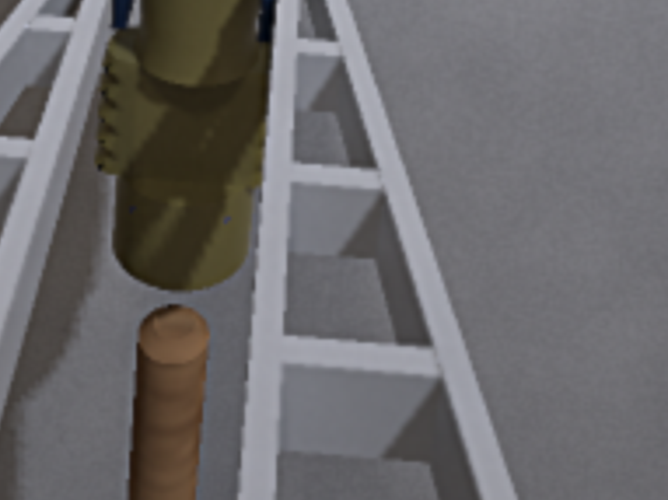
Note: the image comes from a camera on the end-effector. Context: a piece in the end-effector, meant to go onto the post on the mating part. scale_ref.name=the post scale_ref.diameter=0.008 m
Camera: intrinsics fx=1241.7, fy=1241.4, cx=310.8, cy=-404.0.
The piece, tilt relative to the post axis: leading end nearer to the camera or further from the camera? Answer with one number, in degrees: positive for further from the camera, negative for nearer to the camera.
-4
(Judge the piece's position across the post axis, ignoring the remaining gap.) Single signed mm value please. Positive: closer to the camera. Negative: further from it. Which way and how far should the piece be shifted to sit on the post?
2
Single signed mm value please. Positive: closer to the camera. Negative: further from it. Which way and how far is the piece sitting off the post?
-2
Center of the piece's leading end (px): [181, 242]
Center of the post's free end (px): [174, 321]
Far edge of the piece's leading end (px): [184, 196]
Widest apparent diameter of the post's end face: 42 px
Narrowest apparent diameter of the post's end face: 35 px
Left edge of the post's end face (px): [153, 321]
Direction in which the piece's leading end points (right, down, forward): [-0.09, 0.98, 0.20]
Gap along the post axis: 9 mm
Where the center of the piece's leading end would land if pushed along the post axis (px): [176, 307]
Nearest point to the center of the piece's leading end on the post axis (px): [179, 256]
